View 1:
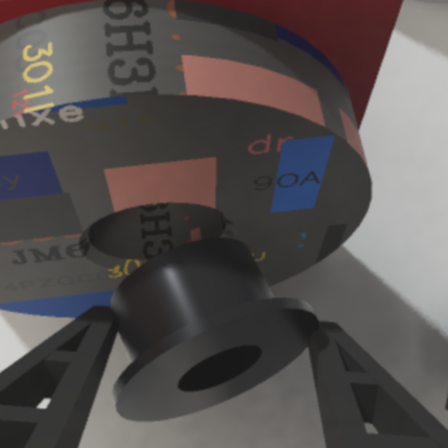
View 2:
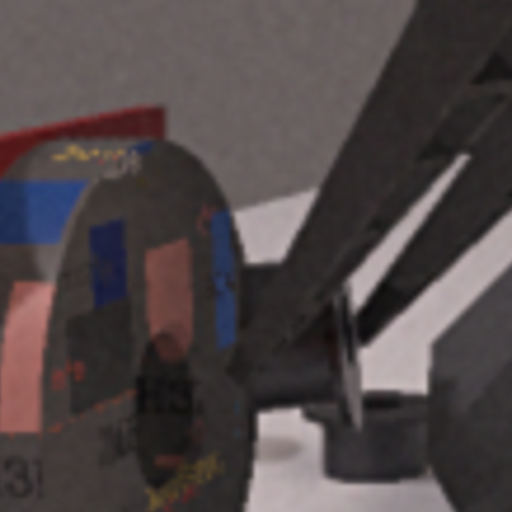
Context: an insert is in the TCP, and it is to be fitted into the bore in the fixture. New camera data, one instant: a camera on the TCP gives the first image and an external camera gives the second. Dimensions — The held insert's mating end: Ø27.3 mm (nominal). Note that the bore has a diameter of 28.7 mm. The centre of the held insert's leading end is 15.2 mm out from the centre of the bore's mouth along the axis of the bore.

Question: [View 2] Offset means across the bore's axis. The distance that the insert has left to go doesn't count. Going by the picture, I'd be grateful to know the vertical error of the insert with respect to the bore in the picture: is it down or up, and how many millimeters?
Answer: Up, 13.6 mm
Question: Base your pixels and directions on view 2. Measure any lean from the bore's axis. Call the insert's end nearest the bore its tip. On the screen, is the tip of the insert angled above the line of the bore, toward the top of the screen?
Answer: No
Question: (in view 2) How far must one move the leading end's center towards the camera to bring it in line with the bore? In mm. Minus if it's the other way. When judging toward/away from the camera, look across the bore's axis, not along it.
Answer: +0.8
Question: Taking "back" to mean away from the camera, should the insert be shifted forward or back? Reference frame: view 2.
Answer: forward
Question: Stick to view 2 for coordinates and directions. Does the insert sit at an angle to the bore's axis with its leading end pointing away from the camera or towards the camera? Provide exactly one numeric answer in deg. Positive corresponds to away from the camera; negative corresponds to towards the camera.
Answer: -14.1
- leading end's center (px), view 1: (182, 283)
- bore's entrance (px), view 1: (158, 240)
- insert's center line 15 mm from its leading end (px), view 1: (214, 356)
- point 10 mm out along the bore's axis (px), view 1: (163, 285)
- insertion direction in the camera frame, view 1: [-0.12, -0.89, 0.45]
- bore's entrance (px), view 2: (171, 410)
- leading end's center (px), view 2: (252, 338)
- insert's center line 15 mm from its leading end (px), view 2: (334, 329)
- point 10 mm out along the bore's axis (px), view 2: (221, 412)
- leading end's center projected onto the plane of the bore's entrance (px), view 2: (175, 336)
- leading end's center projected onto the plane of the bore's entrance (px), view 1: (173, 209)
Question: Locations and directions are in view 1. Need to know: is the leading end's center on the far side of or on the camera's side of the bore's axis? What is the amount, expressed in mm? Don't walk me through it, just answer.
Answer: camera's side, 13.2 mm
